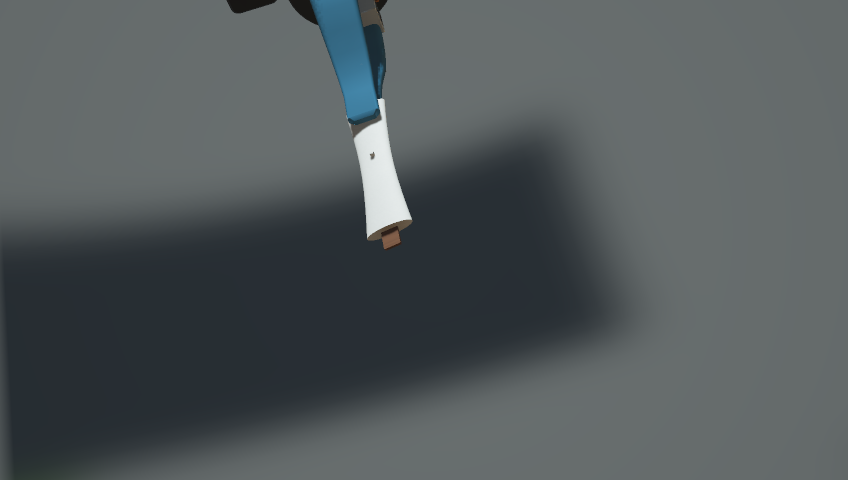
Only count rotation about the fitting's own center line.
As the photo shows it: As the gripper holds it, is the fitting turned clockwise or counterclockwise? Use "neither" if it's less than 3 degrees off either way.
Counterclockwise
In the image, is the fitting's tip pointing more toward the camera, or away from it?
Toward
